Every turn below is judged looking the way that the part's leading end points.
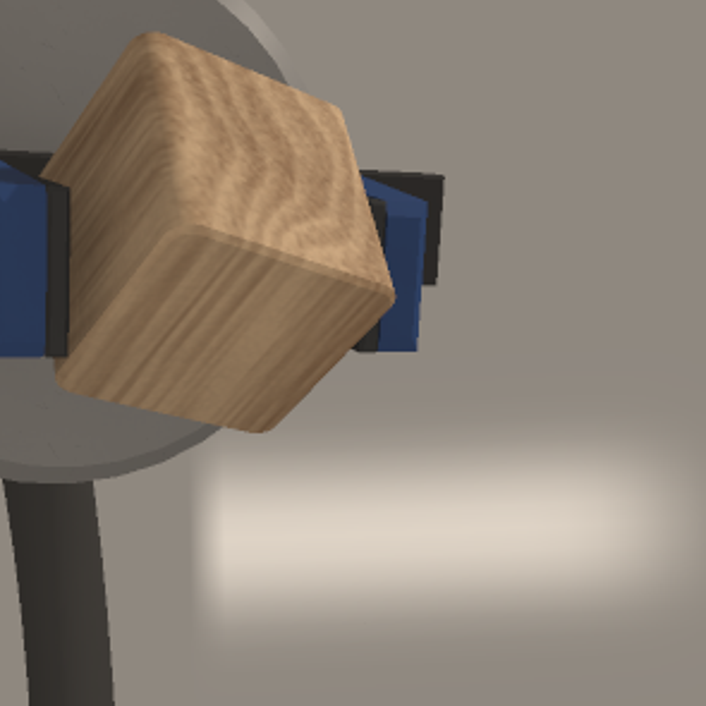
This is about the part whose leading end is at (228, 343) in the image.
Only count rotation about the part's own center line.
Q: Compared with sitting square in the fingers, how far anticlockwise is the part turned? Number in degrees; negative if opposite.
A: 17
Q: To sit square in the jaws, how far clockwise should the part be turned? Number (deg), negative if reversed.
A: 17
